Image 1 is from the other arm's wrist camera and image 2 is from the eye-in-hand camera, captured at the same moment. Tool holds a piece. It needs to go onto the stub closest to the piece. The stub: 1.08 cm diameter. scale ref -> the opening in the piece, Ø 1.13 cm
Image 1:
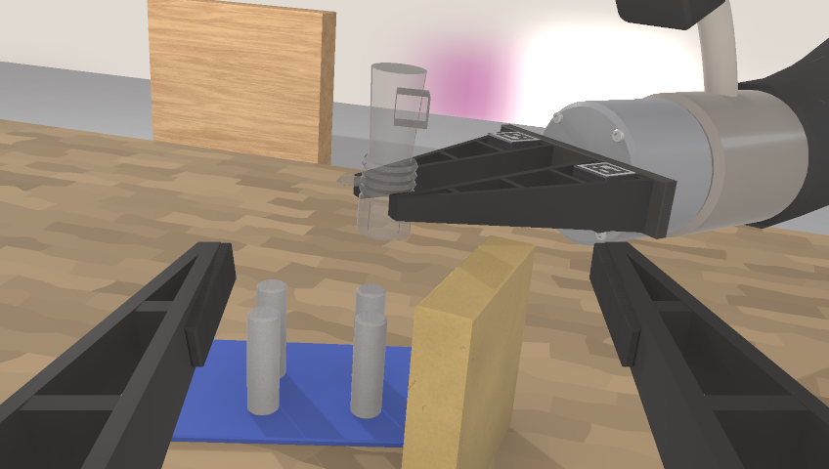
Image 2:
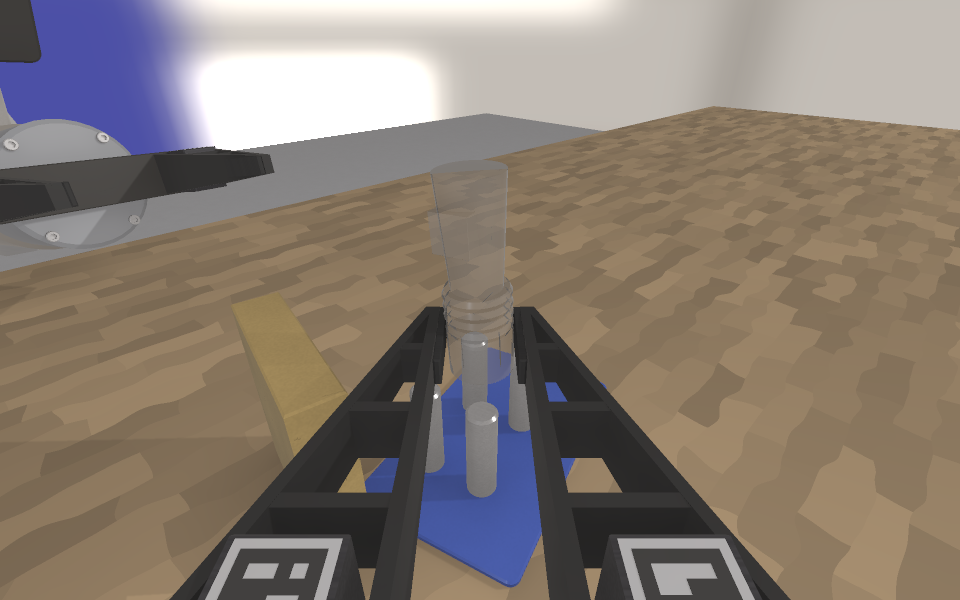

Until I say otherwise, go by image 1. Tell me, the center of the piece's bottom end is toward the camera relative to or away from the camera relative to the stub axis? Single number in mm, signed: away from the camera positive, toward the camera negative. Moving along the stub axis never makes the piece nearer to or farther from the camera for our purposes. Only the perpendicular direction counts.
1.8
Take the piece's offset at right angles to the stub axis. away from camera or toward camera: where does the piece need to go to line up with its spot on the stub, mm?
toward camera, 1.8 mm
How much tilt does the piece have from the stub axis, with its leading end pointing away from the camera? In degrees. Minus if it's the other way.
3
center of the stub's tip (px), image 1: (371, 288)
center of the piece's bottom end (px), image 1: (383, 230)
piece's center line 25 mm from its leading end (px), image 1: (389, 163)
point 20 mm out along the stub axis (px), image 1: (374, 237)
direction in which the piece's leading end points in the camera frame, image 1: [-0.11, 0.92, 0.38]
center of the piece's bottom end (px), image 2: (482, 364)
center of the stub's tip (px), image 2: (481, 411)
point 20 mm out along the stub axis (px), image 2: (481, 362)
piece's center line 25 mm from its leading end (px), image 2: (477, 290)
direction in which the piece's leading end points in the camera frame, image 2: [0.06, 0.86, 0.50]
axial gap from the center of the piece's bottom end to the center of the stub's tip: 22.0 mm
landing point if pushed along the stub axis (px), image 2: (482, 418)
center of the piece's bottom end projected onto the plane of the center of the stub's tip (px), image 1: (379, 287)
